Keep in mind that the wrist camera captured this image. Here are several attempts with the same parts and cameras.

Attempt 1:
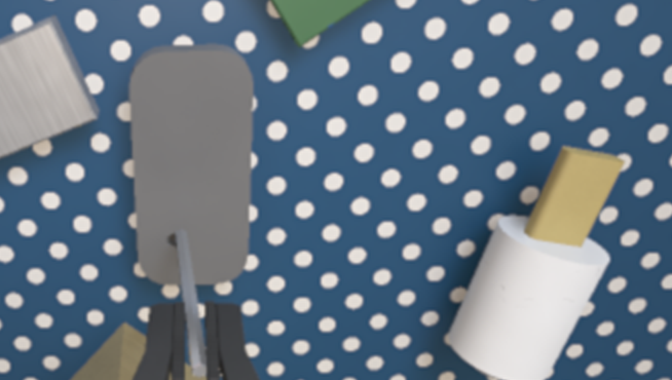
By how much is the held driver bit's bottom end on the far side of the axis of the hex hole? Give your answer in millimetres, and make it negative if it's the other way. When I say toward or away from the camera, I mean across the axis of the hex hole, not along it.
-2.4

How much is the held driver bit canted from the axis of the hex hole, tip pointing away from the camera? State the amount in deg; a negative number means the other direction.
0

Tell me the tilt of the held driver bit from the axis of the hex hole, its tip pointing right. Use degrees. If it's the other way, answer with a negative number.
-2

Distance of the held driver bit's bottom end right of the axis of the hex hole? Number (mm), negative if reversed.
+1.7

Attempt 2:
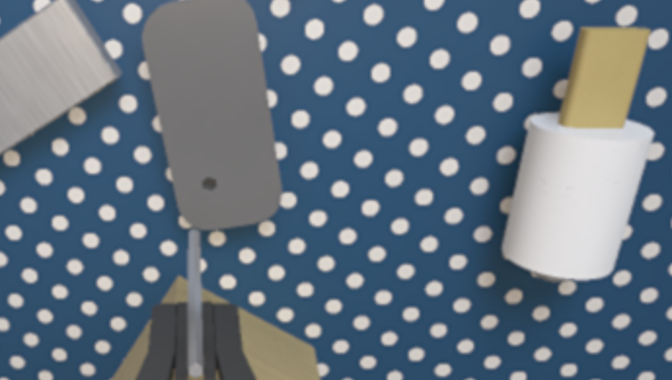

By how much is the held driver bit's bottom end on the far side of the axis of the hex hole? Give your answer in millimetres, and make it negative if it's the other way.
+7.8

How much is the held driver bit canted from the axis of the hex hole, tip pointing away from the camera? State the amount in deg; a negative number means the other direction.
-2

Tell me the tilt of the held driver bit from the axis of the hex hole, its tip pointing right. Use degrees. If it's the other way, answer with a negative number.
-3

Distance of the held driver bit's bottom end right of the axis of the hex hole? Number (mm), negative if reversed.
-2.9
